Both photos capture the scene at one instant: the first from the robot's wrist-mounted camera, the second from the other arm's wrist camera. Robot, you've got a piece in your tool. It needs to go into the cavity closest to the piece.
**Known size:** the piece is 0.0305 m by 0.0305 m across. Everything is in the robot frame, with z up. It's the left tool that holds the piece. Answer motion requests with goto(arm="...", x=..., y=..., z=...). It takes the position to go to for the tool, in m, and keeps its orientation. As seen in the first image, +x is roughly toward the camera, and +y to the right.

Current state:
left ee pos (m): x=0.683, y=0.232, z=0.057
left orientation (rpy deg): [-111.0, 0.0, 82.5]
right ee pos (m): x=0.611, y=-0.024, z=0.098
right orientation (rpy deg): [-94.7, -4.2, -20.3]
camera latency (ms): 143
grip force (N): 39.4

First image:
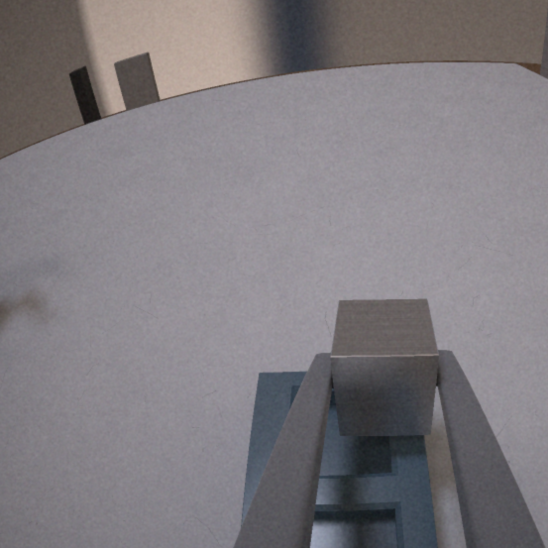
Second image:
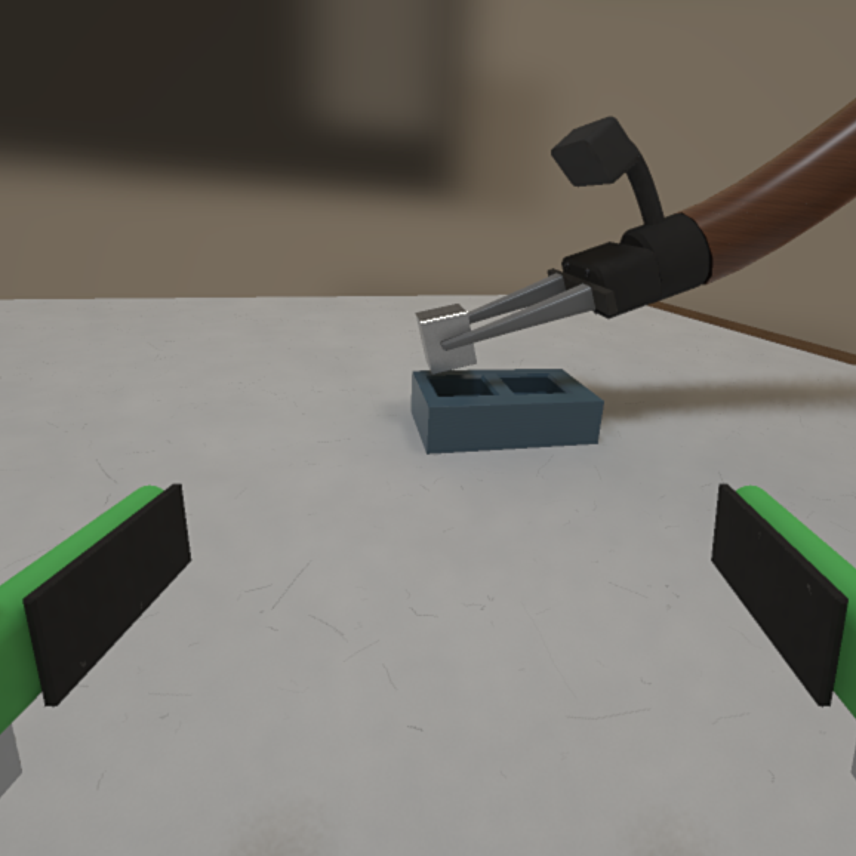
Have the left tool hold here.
goto(arm="left", x=0.683, y=0.232, z=0.057)

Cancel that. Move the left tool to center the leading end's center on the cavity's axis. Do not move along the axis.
goto(arm="left", x=0.685, y=0.215, z=0.057)
